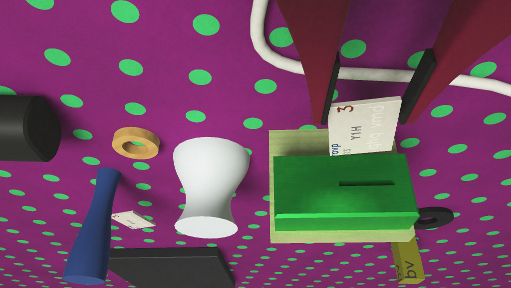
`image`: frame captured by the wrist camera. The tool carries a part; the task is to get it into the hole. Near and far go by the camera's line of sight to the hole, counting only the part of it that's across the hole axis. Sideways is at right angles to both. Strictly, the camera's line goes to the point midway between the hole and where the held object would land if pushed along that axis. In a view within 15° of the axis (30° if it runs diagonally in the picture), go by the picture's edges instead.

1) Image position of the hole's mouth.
(366, 183)

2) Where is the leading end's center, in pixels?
(359, 151)

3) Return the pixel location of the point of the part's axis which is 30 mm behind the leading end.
(363, 105)

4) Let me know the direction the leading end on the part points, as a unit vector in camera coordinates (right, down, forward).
[0.18, 0.53, 0.83]

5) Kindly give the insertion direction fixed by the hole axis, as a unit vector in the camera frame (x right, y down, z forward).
[0.06, 0.53, 0.84]

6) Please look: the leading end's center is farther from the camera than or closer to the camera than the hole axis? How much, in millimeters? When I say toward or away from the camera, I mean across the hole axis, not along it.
0 mm
